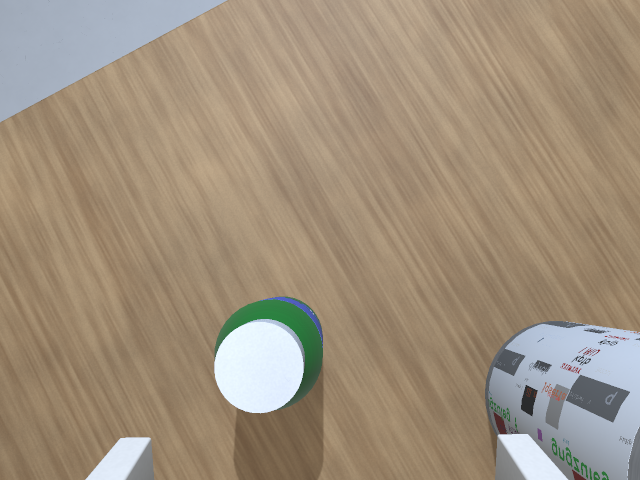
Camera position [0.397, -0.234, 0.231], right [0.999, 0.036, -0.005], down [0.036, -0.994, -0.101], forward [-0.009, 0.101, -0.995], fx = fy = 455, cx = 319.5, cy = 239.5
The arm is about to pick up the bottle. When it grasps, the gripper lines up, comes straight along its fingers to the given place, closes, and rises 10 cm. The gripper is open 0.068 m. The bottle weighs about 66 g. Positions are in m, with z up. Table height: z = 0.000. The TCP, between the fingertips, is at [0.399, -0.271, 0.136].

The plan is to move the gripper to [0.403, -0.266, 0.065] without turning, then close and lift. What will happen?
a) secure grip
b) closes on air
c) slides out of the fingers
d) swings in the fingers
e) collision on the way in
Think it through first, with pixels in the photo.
Open fingertips: [238, 376] and [429, 375]
Their height above the table: 0.065 m
Way in: a finger hits the bottle at [226, 397].
Answer: e
